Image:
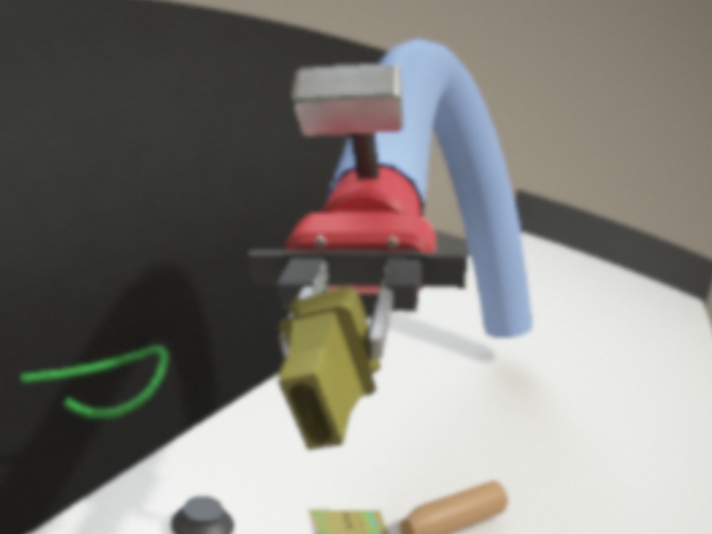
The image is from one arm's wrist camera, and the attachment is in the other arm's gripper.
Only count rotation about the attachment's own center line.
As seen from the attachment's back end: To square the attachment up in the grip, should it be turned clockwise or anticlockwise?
Anticlockwise
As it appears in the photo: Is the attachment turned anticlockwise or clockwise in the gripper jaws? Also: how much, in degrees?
15.8° anticlockwise
